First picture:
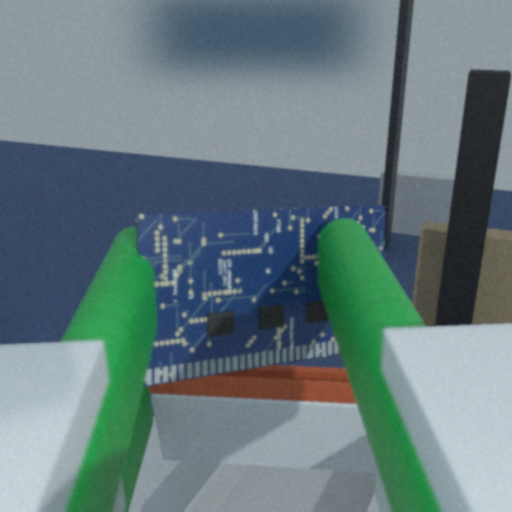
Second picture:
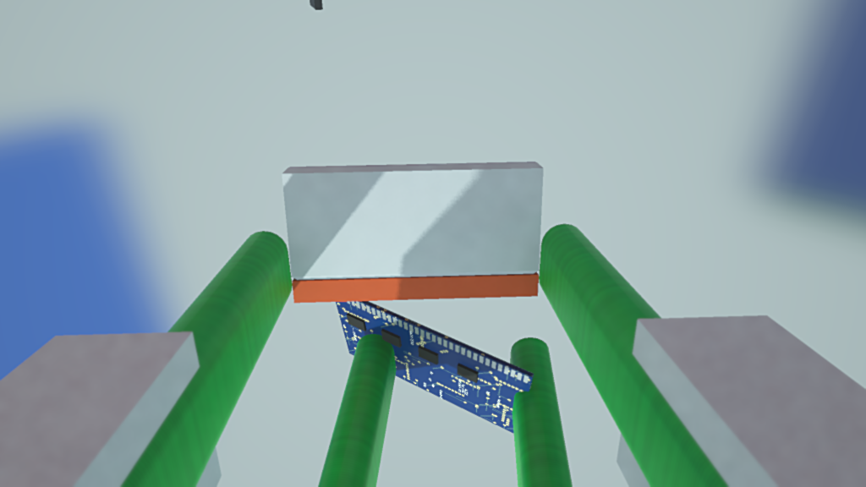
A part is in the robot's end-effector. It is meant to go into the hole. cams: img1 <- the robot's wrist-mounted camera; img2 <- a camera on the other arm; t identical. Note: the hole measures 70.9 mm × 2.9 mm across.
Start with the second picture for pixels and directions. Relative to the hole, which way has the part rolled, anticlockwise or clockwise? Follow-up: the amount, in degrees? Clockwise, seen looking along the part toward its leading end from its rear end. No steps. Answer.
31° anticlockwise

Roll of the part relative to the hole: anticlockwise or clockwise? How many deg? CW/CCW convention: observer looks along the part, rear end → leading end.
31° anticlockwise

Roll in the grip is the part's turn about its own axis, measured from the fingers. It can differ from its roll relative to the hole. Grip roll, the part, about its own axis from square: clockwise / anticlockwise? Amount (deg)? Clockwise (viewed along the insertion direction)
25° anticlockwise

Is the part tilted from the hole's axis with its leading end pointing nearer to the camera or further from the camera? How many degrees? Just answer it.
31° nearer

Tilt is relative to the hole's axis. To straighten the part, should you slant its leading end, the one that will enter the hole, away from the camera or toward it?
away

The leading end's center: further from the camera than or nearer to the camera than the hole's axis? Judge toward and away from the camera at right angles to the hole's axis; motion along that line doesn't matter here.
Nearer

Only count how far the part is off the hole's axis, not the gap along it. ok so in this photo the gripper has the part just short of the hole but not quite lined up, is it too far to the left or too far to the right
too far to the right

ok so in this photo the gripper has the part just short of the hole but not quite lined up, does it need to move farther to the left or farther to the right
farther to the left

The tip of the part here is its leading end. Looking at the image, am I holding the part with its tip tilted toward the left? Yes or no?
Yes

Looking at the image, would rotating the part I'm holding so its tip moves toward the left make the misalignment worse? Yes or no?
Yes
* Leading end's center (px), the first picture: [273, 364]
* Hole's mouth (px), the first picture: [283, 374]
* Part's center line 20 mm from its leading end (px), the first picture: [273, 287]
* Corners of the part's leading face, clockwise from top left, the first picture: [146, 384], [376, 346], [379, 347], [148, 386]
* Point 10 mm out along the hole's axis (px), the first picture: [284, 349]
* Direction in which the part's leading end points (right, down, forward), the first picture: [0.01, 1.00, 0.10]
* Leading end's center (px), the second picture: [425, 328]
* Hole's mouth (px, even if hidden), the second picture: [416, 295]
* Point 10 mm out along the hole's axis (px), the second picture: [417, 325]
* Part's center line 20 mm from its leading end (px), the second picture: [427, 362]
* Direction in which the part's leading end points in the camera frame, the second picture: [-0.03, -0.68, -0.73]
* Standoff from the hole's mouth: 9.0 mm
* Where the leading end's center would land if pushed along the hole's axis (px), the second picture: [425, 300]
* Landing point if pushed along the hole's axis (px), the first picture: [273, 387]

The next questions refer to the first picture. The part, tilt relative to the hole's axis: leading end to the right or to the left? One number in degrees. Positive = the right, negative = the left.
1
